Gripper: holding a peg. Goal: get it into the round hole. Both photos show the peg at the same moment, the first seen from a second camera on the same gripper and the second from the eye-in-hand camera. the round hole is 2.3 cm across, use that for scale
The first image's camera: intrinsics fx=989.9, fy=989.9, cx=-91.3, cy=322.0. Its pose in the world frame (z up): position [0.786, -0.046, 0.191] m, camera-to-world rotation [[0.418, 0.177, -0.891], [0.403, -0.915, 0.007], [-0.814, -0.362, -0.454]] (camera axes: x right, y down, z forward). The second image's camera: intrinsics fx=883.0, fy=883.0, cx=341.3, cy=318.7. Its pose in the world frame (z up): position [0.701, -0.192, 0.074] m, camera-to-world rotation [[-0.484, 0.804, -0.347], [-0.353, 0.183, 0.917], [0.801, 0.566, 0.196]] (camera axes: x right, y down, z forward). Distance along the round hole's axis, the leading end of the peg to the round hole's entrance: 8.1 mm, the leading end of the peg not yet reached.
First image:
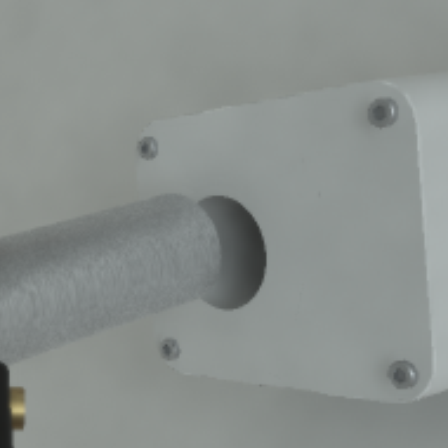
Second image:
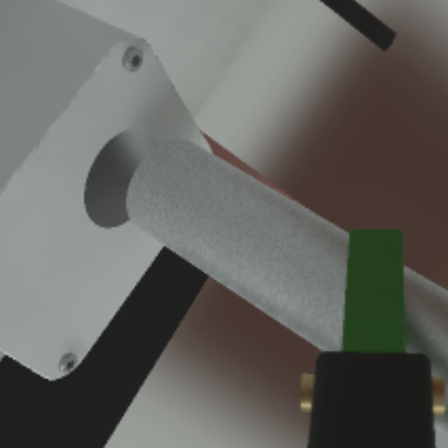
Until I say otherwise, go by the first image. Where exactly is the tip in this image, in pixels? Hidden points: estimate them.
(175, 248)
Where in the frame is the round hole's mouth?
(220, 253)
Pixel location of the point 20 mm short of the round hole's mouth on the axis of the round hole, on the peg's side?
(143, 269)
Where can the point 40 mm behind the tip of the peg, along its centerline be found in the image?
(22, 295)
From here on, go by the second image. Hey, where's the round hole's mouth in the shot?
(123, 178)
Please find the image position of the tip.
(166, 185)
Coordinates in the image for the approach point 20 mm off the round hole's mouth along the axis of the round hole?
(195, 216)
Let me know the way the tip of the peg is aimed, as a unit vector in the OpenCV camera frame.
[-0.77, -0.49, 0.41]
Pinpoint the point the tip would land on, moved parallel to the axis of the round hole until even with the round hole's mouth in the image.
(137, 171)
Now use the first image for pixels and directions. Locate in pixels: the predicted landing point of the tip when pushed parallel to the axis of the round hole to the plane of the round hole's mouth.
(206, 241)
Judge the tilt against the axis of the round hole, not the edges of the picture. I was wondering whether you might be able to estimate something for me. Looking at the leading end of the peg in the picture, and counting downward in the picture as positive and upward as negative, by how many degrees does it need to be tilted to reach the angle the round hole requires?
+4°
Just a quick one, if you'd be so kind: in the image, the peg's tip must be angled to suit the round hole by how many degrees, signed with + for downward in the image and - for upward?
+4°
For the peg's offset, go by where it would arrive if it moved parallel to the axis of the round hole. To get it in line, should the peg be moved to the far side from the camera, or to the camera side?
To the camera side, 3 mm.
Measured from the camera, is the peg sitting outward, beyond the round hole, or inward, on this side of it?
Outward
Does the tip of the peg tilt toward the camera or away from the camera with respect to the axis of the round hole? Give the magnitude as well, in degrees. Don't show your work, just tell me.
away, 5°
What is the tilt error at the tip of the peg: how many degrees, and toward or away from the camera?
5° away from the camera
